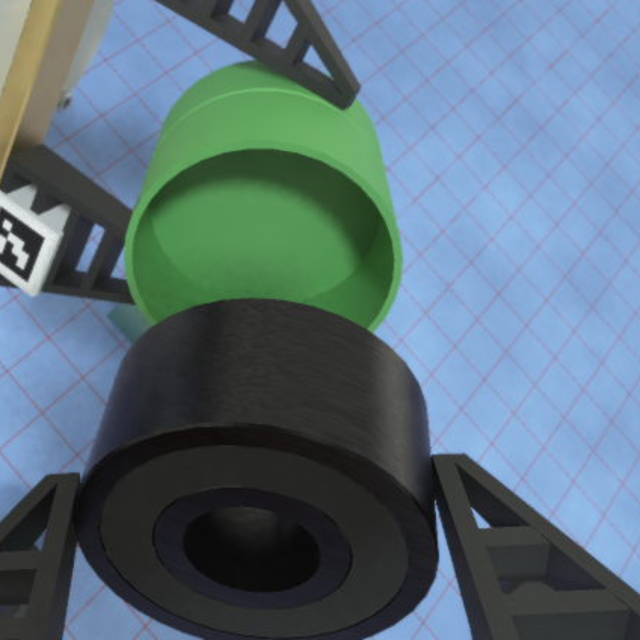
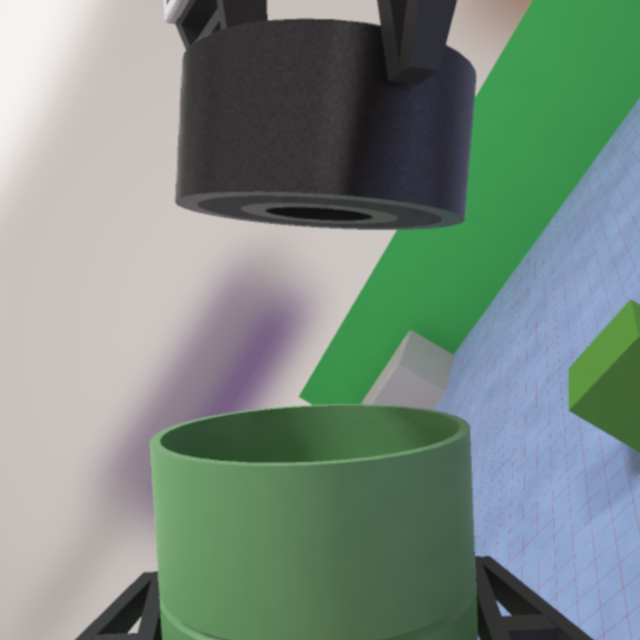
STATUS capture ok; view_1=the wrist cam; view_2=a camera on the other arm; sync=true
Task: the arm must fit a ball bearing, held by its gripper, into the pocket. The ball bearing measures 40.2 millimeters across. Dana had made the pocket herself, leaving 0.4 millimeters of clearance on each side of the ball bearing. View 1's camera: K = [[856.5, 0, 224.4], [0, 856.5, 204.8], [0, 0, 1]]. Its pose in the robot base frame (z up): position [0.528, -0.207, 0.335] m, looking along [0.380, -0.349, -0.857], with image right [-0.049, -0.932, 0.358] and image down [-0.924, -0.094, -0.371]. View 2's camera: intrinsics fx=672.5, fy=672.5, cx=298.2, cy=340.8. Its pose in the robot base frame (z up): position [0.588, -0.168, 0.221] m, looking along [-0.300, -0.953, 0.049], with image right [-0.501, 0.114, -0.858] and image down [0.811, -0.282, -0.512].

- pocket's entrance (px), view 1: x=261, y=267
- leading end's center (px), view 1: x=267, y=419
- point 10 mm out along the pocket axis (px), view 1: x=259, y=304
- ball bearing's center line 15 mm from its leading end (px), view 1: x=254, y=520
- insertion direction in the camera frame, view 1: [0.07, -0.47, 0.88]
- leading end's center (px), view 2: x=319, y=214
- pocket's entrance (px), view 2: x=309, y=428
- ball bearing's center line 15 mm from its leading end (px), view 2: x=326, y=106
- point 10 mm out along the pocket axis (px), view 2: x=305, y=356
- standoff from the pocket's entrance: 29.8 mm
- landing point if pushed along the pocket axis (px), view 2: x=329, y=423
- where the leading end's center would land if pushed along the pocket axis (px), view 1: x=271, y=288

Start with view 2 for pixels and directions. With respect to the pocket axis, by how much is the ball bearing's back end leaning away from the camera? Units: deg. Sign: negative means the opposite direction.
-1

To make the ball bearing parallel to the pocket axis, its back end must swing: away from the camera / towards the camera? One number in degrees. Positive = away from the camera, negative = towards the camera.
1

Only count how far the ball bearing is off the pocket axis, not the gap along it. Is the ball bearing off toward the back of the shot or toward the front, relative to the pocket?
Toward the back

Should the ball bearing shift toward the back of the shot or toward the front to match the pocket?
Toward the front

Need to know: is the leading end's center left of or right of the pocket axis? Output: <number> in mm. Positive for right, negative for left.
2.8

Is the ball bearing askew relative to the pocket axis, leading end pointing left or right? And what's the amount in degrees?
left, 7°

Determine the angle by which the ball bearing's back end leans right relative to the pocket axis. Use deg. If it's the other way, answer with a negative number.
7

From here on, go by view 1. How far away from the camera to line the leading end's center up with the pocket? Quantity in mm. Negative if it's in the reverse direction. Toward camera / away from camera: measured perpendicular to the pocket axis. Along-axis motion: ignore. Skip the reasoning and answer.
-3.9

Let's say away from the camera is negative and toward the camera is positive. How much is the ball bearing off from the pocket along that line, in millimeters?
-3.9 mm
